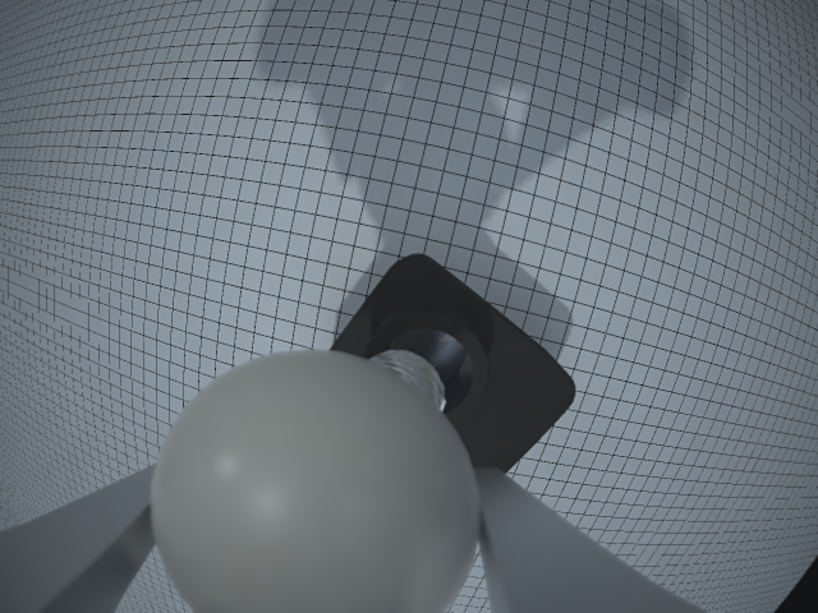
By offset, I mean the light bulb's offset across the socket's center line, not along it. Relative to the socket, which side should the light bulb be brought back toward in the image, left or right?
Right

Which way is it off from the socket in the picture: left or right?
Left

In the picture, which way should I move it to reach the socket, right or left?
right

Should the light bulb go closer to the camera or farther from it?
Closer

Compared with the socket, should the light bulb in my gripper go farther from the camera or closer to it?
It should go closer to the camera.

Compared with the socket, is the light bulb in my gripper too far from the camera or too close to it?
It's too far from the camera.

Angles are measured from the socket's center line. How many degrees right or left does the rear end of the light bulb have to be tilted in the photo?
8° right.
